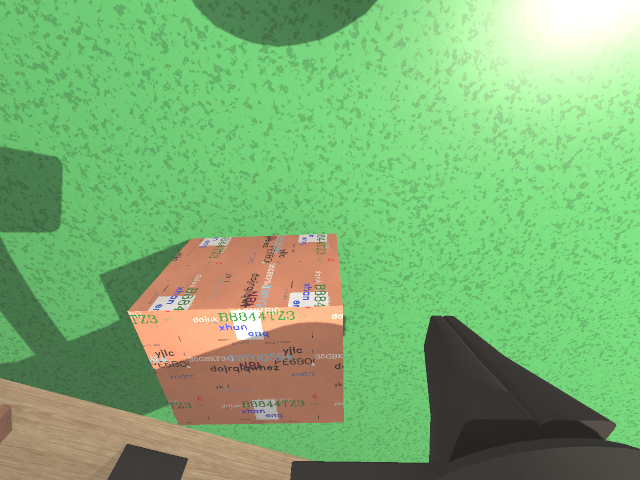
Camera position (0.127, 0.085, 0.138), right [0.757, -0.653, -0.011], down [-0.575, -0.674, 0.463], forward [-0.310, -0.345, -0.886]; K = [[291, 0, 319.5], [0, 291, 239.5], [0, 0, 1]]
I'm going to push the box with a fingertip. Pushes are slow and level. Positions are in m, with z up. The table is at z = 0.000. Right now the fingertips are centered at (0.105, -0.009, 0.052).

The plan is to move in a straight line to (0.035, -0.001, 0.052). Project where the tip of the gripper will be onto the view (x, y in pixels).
(294, 393)

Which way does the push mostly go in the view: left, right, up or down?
left

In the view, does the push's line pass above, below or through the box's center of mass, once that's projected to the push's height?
Below it

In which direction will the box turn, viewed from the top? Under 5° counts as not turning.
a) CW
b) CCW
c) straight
a
